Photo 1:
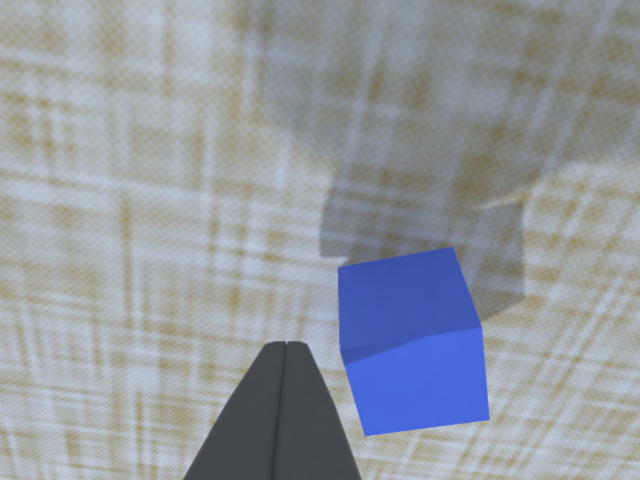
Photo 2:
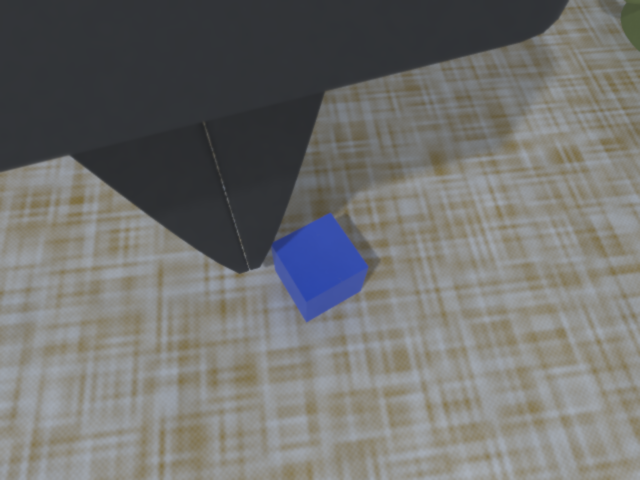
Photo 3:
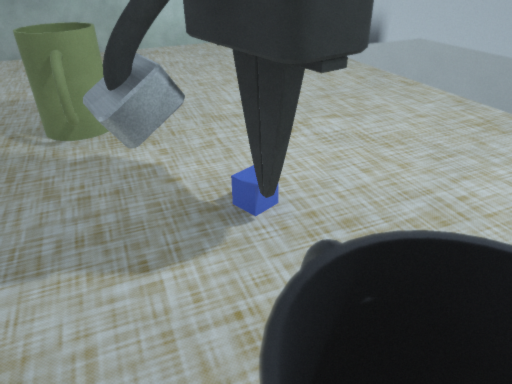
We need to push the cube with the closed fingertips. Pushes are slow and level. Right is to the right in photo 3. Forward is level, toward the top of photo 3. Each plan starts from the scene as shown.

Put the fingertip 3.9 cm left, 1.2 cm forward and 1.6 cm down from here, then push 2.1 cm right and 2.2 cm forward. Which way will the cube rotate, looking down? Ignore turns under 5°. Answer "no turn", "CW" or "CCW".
CW

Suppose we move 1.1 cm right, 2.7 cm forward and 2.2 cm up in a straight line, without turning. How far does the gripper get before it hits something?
All the way

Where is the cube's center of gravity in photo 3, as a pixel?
(255, 189)
